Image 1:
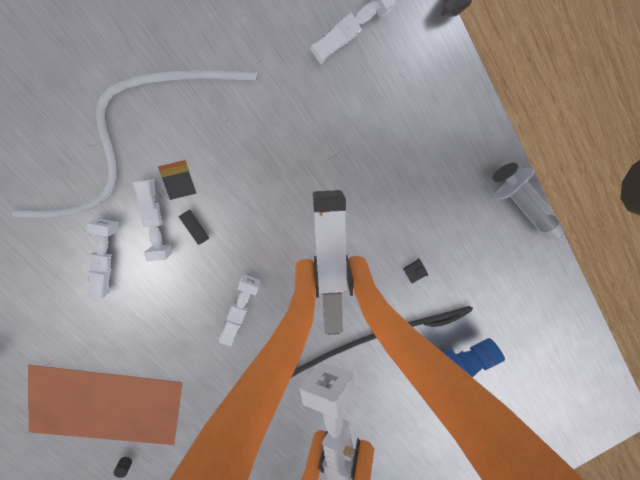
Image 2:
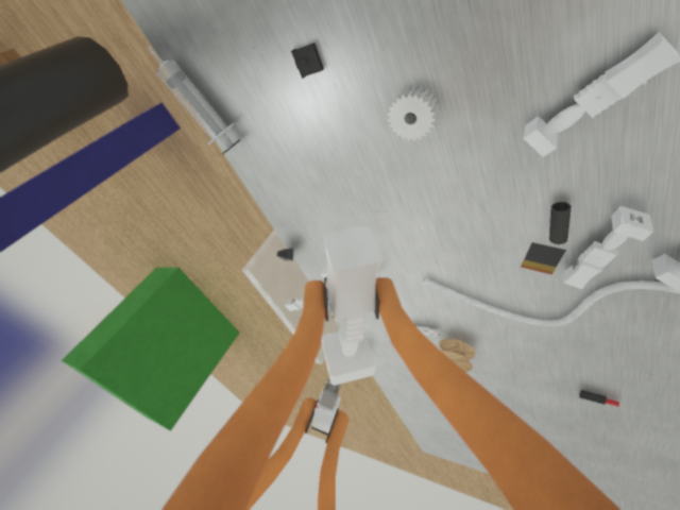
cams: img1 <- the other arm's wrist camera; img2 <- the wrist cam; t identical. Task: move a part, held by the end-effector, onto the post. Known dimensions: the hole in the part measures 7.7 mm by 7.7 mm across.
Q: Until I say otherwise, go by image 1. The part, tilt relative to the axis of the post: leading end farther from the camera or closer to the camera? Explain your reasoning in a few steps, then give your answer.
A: Leading end at x=327, y=380
50 mm back along its center line: x=341, y=463
If it were straight, that would be at x=330, y=460
The difference has a component of 3.7 px closer to the camera
At about 2.05 px/mm, that's 3.7 / 2.05 = 1.8 mm
Its tail end leans asin(1.8 / 50) = 2° that way, so its leading end points farther from the camera
So: farther
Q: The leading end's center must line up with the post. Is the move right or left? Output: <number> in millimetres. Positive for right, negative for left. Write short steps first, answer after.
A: Leading end at x=327, y=380, post at x=333, y=330
Gap along the axis ≈ 27.9 mm
Pushed straight on, it lands at x=324, y=327
Its miss has a component of 8.6 px left
Scale that way ≈ 2.45 px/mm
Offset = 8.6 / 2.45 = 3.5 mm
So: 3.5
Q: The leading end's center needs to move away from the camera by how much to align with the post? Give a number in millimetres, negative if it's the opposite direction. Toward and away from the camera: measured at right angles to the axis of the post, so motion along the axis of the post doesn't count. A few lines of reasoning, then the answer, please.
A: Image 1: leading end at x=327, y=380, post at x=333, y=330
Image 2: leading end at x=347, y=359, post at x=332, y=387
Let g be the gap along the axis, d the offset away from image 1's camera, and s the offset to the right in image 1
s ≈ -3.5 mm
In image 1 it looks 21.2 mm out along the axis: 0.8 g - 0.59 d - 0.01 s = 21.2
In image 2 it looks 12.1 mm out along the axis: 0.37 g + 0.92 d + 0.07 s = 12.1
Solving: g = 28.0 mm, d = 2.1 mm
So: -2.1
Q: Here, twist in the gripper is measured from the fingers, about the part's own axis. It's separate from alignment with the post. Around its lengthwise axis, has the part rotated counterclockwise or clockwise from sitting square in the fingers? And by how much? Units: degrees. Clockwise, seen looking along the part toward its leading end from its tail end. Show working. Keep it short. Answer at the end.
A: Across its leading end, its midline runs from x=309, y=374 to x=345, y=386
Square in the fingers, that would run from x=307, y=377 to x=347, y=383
So it's rolled about 12° counterclockwise
So: counterclockwise, 12°
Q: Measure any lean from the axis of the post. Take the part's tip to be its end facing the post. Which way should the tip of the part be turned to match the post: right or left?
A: Right
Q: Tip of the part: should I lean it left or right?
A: Right.
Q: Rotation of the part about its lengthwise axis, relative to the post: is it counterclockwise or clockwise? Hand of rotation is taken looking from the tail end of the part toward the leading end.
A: counterclockwise
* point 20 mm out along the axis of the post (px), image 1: x=334, y=369
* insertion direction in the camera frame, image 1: [-0.05, -0.94, -0.34]
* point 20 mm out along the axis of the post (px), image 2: x=336, y=369
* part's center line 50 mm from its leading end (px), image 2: x=350, y=290
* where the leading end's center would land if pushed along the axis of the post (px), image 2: x=340, y=385
